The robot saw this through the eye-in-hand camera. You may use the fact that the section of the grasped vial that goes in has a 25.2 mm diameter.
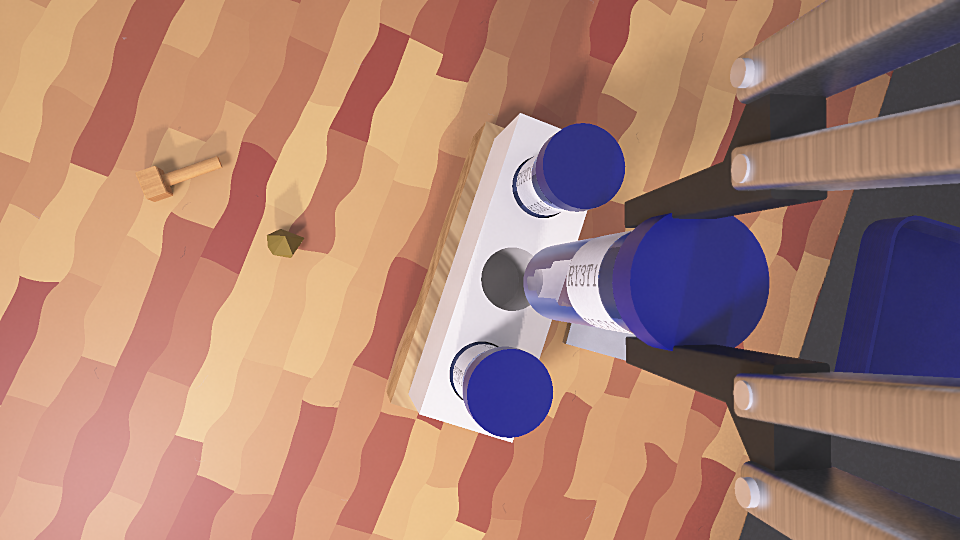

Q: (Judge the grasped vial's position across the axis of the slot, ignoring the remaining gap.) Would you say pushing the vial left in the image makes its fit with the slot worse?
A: No

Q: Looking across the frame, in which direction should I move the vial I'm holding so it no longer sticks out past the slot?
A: To the left.

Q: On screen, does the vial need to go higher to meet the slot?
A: Yes

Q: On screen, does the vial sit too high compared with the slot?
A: No
